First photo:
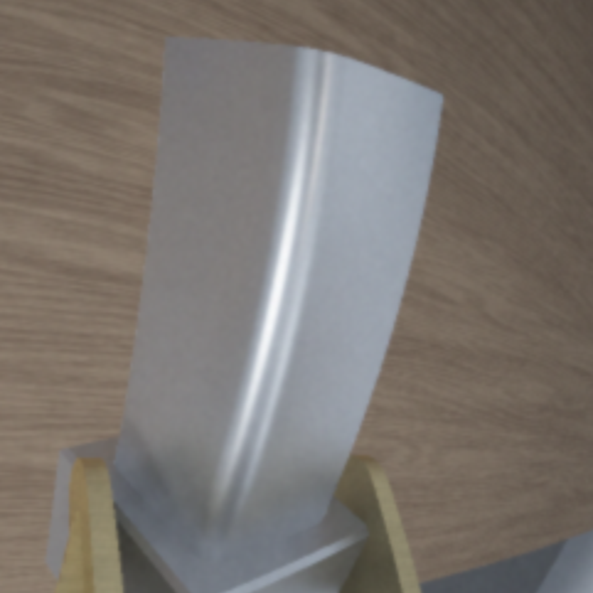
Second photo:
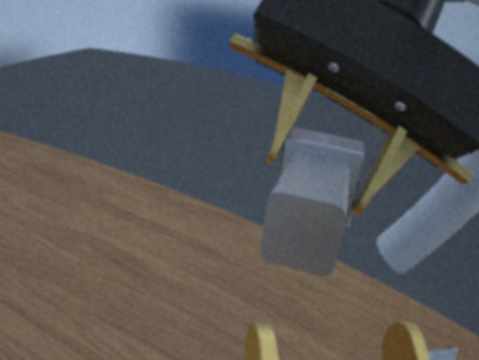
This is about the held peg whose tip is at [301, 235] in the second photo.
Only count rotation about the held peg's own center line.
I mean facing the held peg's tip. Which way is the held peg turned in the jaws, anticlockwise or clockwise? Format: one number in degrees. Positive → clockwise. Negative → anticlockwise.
-19
